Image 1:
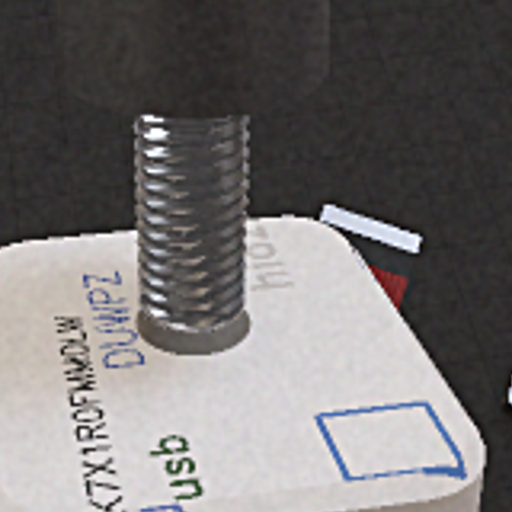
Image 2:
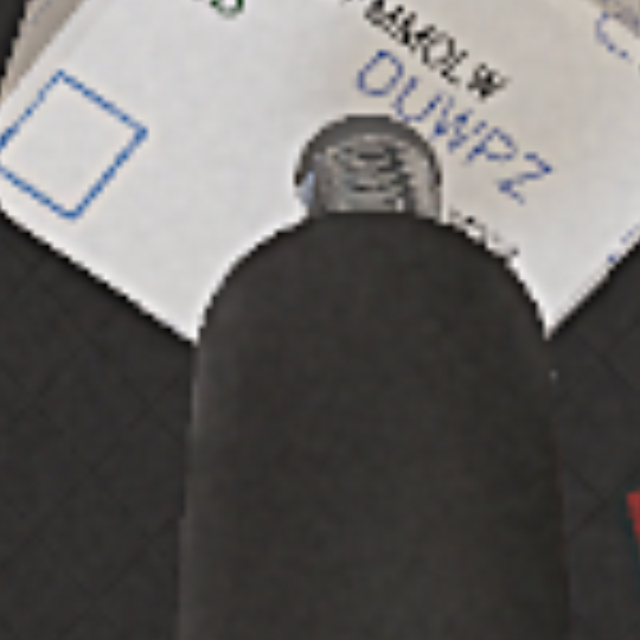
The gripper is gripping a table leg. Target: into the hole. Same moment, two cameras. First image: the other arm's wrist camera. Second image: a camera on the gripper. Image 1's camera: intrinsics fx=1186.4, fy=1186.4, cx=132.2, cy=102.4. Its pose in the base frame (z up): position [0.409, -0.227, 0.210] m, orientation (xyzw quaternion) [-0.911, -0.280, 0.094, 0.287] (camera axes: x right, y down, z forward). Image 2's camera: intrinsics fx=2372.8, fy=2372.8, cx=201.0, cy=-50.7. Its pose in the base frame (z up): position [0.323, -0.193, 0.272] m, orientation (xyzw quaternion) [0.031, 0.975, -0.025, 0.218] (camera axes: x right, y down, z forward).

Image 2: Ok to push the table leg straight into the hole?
Yes. It's lined up and straight, so guide it straight in.
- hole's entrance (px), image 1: (192, 321)
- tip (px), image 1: (191, 304)
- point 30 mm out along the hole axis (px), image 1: (193, 12)
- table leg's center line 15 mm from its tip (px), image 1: (191, 157)
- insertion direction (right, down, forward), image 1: [0.02, 0.92, 0.39]
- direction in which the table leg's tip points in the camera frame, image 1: [0.02, 0.92, 0.39]
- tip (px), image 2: (371, 191)
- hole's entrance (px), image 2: (367, 179)
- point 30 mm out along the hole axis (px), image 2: (366, 405)
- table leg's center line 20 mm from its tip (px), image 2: (372, 335)
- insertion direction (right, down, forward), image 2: [0.07, -0.38, 0.92]
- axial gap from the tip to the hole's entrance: 1.6 mm
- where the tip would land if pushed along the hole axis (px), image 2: (371, 180)
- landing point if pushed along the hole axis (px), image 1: (191, 320)
